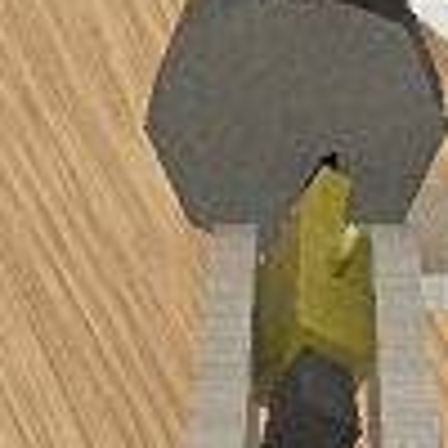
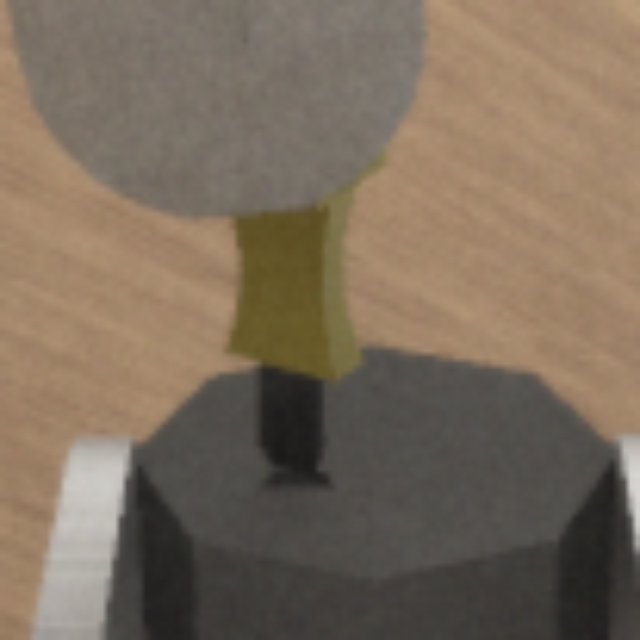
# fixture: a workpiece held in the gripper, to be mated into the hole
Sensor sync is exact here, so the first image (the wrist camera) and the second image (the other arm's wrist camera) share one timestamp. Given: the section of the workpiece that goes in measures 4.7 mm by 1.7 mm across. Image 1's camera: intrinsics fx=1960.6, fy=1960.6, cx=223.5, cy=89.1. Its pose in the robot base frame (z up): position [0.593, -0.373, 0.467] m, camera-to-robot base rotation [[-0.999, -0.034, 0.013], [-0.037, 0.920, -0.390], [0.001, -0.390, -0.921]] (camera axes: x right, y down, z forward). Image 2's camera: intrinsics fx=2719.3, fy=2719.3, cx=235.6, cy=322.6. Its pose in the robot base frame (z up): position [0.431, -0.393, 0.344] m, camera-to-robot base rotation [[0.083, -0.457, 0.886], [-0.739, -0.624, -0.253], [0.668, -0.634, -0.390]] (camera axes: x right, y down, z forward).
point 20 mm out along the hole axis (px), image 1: (331, 253)
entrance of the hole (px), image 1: (329, 172)
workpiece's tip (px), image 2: (296, 468)
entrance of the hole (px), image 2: (297, 479)
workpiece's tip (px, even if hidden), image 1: (317, 173)
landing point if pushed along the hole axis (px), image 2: (297, 470)
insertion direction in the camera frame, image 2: [0.03, 0.90, 0.44]

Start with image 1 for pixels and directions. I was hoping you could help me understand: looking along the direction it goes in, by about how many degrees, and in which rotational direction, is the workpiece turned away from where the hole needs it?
30° clockwise
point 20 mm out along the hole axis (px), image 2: (291, 199)
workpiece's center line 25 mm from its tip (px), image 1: (314, 279)
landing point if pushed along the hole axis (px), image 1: (317, 172)
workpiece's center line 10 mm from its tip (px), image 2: (293, 331)
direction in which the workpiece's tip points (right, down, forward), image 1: [0.06, -0.36, 0.93]
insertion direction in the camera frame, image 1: [0.04, -0.36, 0.93]

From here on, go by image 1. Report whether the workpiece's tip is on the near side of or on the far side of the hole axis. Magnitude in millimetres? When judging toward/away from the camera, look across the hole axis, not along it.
far side, 0.1 mm

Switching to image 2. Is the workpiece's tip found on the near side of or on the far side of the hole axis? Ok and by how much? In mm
far side, 1.3 mm

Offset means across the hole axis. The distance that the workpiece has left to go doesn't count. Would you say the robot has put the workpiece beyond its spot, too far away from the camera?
Yes
